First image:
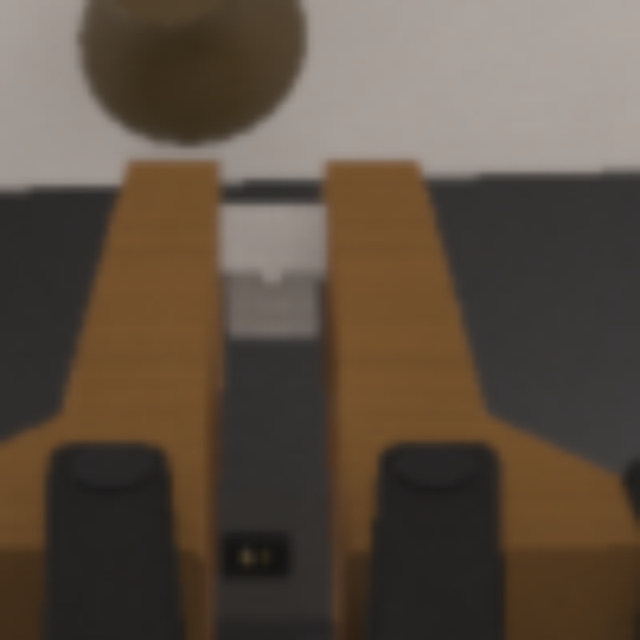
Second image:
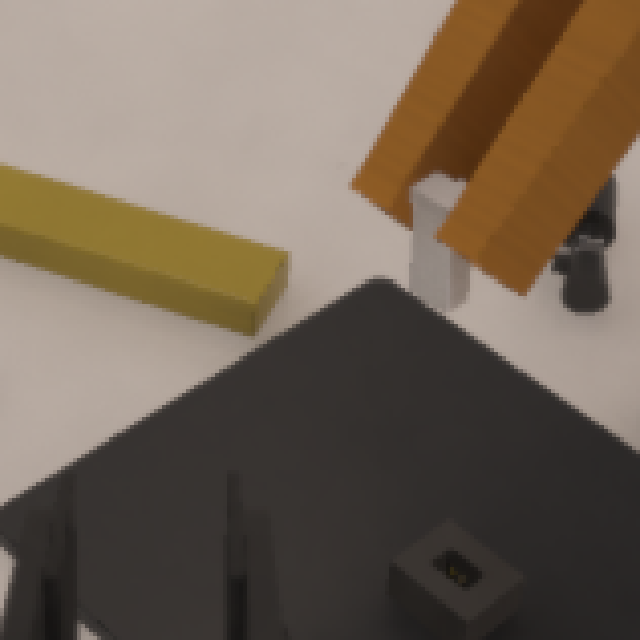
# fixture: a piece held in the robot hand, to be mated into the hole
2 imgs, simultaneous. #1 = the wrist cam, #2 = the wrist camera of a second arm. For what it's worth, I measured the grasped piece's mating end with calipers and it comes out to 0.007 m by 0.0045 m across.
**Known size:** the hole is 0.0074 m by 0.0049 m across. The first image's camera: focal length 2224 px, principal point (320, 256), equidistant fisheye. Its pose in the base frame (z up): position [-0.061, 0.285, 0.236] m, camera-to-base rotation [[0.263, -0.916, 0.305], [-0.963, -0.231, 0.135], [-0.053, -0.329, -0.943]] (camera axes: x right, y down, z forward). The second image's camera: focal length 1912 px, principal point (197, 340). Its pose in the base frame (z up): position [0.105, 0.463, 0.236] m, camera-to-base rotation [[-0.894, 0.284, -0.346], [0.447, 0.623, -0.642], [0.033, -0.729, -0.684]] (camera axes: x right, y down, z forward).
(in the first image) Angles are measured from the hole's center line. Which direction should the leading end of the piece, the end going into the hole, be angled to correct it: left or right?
right

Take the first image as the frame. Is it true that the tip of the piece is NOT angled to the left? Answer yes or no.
no

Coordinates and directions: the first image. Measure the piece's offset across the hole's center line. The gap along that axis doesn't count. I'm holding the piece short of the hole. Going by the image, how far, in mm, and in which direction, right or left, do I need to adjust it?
5.9 mm, left

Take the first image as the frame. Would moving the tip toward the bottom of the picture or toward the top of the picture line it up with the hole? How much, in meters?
Down, 0.0081 m

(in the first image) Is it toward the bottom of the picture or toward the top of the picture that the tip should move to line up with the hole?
Down

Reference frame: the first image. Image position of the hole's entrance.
(255, 555)

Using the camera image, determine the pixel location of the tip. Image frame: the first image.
(273, 311)

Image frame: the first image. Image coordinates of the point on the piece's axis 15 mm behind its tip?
(273, 247)

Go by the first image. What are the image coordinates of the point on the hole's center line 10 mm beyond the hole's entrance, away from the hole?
(247, 534)

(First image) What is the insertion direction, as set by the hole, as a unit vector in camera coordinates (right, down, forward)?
[0.05, 0.33, 0.94]

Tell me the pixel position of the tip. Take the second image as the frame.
(437, 296)

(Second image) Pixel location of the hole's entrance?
(458, 569)

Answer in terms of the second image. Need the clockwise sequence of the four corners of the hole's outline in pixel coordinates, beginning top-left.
(429, 563), (450, 547), (486, 575), (465, 591)

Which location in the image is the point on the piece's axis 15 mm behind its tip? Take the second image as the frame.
(445, 204)

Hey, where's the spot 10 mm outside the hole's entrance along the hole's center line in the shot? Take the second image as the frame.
(466, 525)

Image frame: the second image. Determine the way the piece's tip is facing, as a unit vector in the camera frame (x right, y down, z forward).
[0.02, 0.76, 0.65]

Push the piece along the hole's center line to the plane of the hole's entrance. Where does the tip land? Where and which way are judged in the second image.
(393, 572)

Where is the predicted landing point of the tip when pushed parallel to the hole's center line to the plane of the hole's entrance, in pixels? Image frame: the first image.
(313, 478)

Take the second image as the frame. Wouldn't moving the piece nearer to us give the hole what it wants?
No
